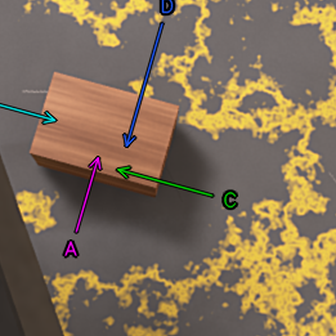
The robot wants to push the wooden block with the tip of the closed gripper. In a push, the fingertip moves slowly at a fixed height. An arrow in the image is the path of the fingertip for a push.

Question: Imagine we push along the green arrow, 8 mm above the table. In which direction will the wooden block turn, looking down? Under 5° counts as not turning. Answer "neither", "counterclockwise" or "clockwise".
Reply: clockwise
